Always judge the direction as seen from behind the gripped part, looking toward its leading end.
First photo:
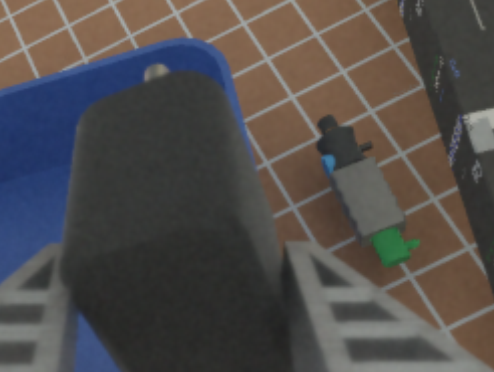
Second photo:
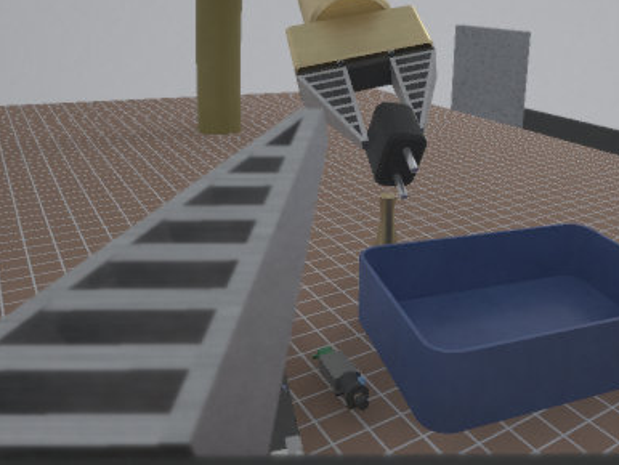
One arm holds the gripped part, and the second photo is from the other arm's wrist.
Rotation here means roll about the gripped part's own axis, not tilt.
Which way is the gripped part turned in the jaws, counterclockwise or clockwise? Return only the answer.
counterclockwise
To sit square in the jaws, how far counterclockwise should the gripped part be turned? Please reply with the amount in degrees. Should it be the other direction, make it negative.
-22
